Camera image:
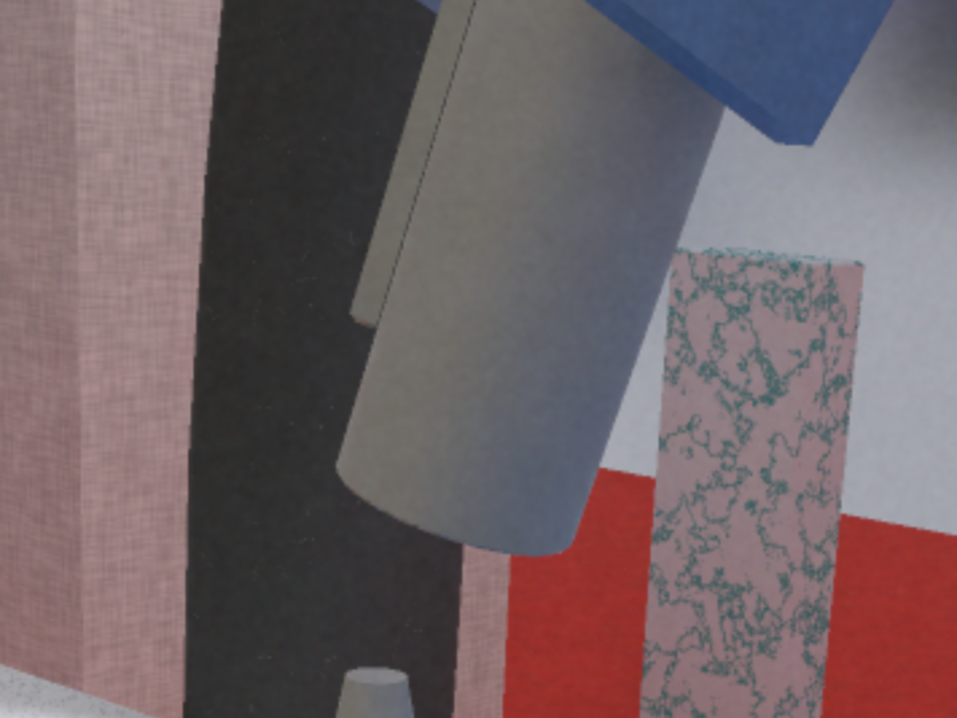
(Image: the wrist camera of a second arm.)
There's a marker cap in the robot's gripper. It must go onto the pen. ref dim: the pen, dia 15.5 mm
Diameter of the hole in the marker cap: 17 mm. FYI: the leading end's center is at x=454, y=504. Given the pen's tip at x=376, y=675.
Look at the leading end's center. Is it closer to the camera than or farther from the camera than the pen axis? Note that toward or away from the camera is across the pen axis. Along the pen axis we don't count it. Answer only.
Farther
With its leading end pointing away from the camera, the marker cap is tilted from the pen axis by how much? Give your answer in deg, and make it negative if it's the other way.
+7
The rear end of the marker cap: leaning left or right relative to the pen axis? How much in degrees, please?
Right, 15°
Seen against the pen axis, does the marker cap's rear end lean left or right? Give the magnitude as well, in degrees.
Right, 15°
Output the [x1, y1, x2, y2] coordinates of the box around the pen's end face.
[345, 667, 407, 683]
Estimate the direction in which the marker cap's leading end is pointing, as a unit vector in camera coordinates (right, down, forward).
[-0.33, 0.87, 0.36]
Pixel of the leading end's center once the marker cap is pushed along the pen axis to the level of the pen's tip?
x=449, y=637
